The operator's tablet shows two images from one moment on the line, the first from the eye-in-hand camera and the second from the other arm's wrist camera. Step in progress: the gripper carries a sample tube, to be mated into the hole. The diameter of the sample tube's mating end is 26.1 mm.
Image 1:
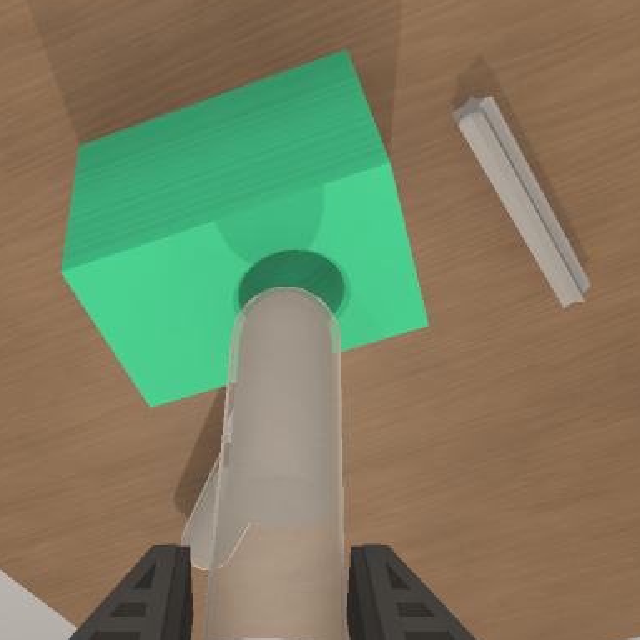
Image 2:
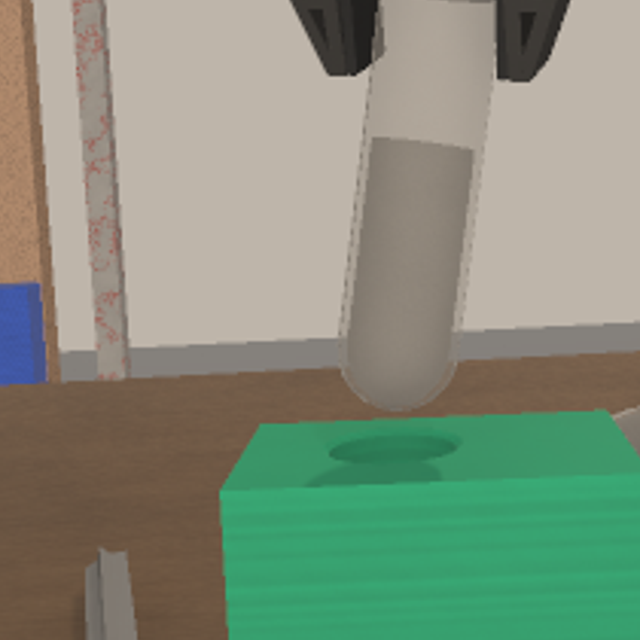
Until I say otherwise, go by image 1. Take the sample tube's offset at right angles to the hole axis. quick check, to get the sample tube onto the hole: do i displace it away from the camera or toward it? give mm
away from the camera, 7.0 mm
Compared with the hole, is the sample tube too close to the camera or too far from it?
Too close
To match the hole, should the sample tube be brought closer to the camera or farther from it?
Farther
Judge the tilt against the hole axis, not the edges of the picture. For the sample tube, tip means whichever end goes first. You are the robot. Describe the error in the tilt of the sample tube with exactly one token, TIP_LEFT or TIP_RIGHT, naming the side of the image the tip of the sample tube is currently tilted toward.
TIP_RIGHT
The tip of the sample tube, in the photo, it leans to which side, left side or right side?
right
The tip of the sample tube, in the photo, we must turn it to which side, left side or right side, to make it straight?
left
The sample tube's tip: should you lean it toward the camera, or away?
away
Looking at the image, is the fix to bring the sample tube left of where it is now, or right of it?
The fix is to bring it right.
